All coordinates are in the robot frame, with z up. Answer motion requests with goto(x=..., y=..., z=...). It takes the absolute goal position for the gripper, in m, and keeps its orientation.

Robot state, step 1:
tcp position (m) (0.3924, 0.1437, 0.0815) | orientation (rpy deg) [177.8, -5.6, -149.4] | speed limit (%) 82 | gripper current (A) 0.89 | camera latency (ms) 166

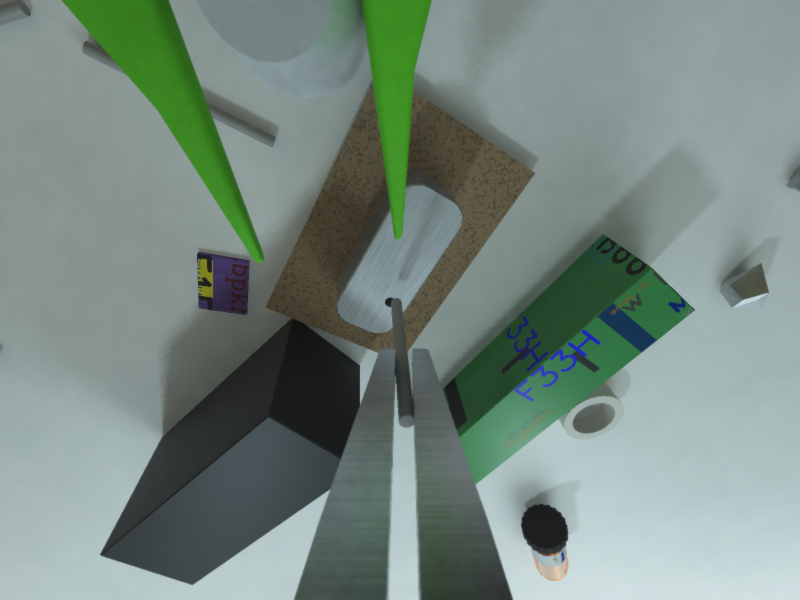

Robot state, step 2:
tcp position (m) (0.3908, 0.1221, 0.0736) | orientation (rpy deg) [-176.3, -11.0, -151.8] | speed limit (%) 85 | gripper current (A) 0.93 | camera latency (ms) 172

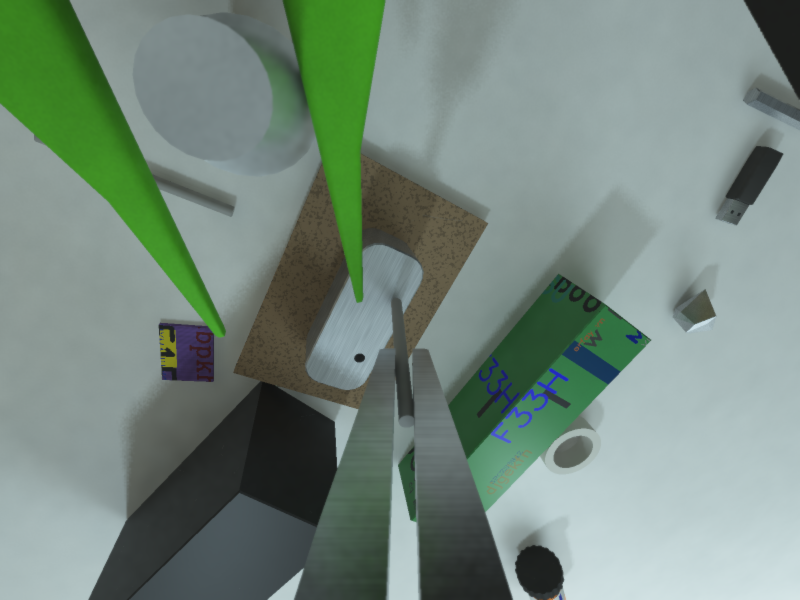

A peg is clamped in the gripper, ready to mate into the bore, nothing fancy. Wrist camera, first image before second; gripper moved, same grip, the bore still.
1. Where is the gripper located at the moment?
(0.3908, 0.1221, 0.0736)
